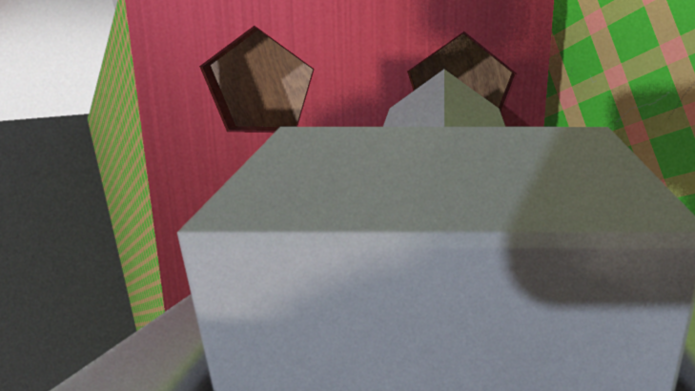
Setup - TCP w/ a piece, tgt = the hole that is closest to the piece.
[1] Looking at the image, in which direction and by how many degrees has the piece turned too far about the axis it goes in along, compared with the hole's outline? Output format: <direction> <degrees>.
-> counterclockwise 2

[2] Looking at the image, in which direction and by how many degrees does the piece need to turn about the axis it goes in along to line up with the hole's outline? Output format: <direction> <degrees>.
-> clockwise 2

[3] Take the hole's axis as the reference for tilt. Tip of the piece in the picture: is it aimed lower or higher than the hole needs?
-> higher

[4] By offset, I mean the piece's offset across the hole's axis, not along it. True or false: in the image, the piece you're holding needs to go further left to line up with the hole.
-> False

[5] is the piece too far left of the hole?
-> yes

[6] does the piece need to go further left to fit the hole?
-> no

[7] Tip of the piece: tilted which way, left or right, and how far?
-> 2° to the right

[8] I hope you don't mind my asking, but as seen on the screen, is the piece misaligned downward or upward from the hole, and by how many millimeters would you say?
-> Downward, 9 mm

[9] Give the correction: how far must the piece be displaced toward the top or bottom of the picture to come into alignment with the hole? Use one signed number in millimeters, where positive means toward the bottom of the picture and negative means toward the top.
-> -9 mm
